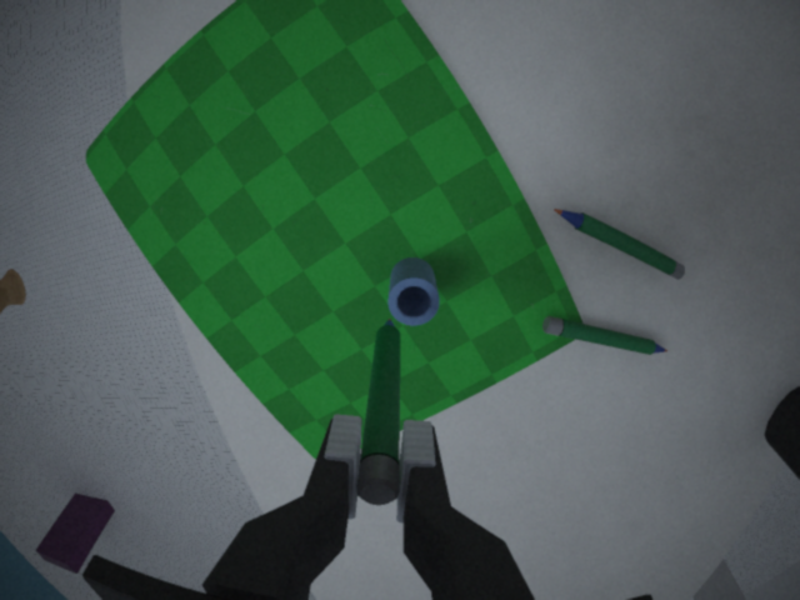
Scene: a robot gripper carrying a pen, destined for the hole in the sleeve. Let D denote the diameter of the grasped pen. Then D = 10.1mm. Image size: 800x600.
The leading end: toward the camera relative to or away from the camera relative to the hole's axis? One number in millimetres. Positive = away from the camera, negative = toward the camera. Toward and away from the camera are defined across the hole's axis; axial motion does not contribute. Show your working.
Leading end at (389, 319), hole at (413, 302)
Gap along the axis ≈ 8.4 mm
Pushed straight in, it lands at (390, 311)
Its miss has a component of 9.7 px away from the camera
Scale that way ≈ 2.0 px/mm
Offset = 9.7 / 2.0 = 4.8 mm
=> 4.8

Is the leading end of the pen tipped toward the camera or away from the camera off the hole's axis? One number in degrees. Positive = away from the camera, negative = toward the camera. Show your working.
If it were straight, the pen would be seen about 25° from end-on
It's seen about 25° from end-on
Its back end leans 25 - 25 = 0°
=> 0
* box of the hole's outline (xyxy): [397, 286, 430, 317]
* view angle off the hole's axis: 23°
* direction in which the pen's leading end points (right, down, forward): [0.01, -0.38, 0.92]
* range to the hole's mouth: 18.3 cm
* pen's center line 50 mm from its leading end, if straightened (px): (384, 383)
